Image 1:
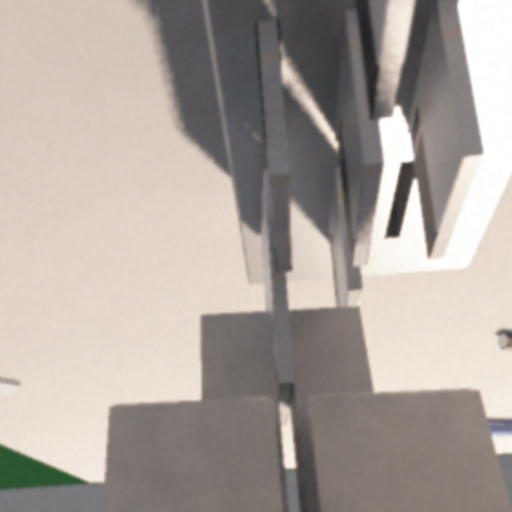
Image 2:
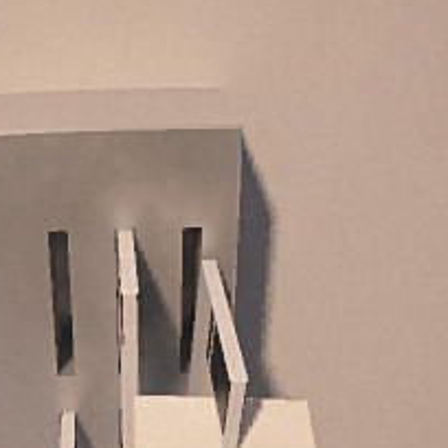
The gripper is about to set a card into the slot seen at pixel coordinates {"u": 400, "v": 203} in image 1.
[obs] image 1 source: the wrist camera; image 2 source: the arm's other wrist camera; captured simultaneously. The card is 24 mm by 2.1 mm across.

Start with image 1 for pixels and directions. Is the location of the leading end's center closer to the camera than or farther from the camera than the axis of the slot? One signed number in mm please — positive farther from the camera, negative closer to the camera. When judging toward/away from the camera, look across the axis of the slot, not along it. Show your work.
Image 1: leading end at (268,209), slot at (400,203)
Image 2: leading end at (200,331), slot at (62,306)
Let g be the gap along the axis, d the offset away from image 1's camera, and s the offset to the right in image 1
s ≈ -20.2 mm
In image 1 it looks -2.6 mm out along the axis: 0.88 g + 0.47 d + 0.04 s = -2.6
In image 2 it looks 2.1 mm out along the axis: 0.48 g - 0.86 d + 0.18 s = 2.1
Solving: g = 1.2 mm, d = -6.0 mm
So: -6.0
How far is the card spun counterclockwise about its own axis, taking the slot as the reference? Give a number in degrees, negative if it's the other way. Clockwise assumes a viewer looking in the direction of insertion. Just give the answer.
-4
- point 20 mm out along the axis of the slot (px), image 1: (415,320)
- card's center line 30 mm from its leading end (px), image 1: (281,393)
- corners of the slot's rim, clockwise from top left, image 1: (400,161), (420,159), (400,237), (383,239)
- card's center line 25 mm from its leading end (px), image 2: (220,429)
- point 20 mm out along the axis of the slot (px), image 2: (57,379)
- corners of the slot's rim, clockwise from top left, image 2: (47,231), (67,230), (75,375), (57,376)
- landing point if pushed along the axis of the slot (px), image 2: (199,327)
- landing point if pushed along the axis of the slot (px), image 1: (268,202)
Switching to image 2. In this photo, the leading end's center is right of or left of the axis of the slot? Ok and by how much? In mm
right, 20.4 mm
